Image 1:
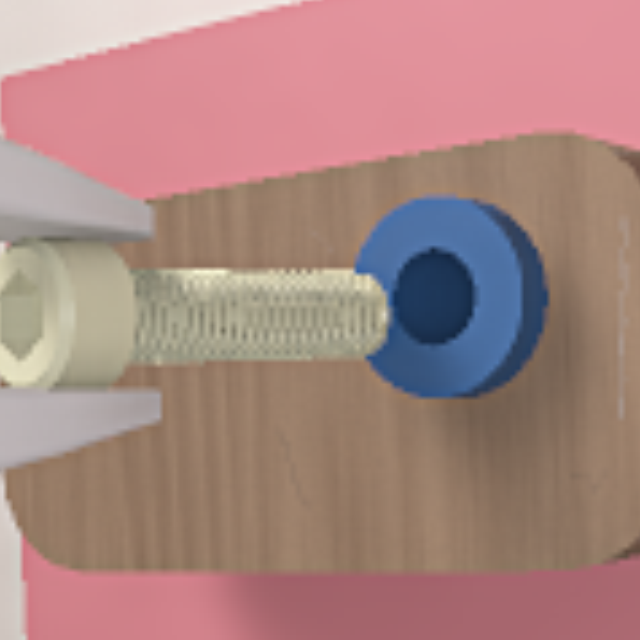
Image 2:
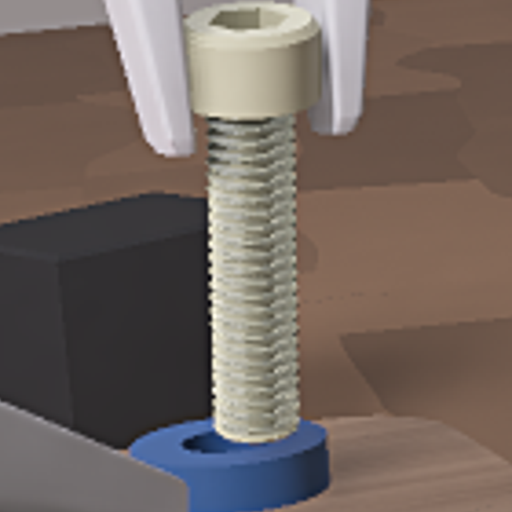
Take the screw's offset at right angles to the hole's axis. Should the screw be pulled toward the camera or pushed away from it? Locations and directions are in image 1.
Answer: pulled
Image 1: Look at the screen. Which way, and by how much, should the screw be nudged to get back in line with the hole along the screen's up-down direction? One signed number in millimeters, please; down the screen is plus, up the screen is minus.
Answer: -2.1 mm
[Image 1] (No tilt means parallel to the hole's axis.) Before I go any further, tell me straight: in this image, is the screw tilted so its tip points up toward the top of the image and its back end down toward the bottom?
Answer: Yes
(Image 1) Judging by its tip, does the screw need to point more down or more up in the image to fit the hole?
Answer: down
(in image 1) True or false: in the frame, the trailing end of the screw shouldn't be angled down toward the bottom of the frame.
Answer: True
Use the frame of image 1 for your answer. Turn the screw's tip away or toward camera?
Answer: away
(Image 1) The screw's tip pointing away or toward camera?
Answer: toward
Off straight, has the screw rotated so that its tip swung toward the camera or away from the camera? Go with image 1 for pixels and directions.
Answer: Toward the camera
